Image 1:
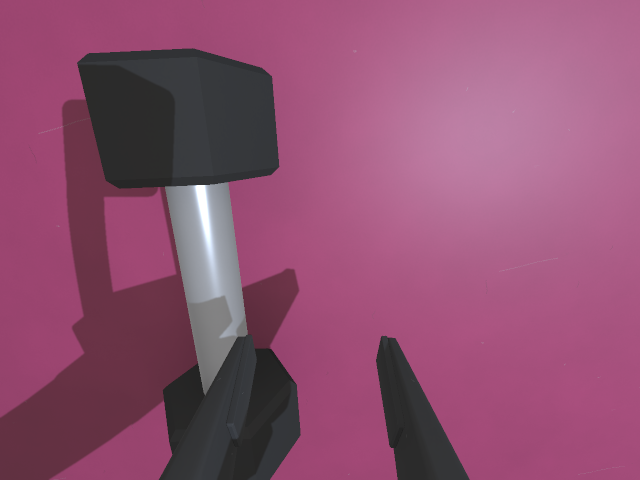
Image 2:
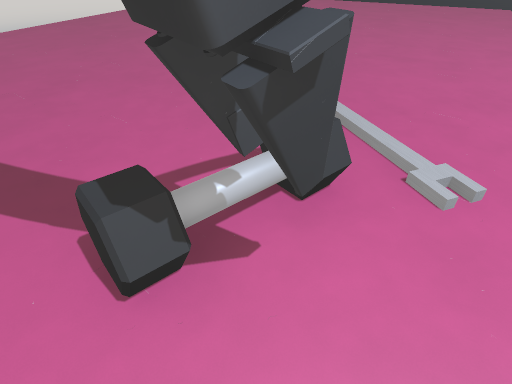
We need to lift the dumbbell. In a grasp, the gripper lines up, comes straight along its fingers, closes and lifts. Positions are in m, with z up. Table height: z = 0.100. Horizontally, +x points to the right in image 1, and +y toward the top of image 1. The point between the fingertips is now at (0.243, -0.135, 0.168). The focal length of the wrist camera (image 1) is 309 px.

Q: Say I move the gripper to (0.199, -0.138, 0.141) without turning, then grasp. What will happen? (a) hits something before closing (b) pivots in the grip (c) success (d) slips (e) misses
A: d

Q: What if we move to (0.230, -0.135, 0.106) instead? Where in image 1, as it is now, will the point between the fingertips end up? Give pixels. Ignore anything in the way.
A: (293, 273)

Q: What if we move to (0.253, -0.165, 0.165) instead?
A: (344, 412)

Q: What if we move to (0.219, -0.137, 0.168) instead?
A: (245, 353)

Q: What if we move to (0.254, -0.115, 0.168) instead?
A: (352, 291)

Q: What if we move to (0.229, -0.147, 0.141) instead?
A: (283, 333)

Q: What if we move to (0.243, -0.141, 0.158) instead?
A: (316, 345)

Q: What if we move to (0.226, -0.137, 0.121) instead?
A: (282, 289)

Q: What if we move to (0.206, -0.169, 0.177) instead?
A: (206, 451)
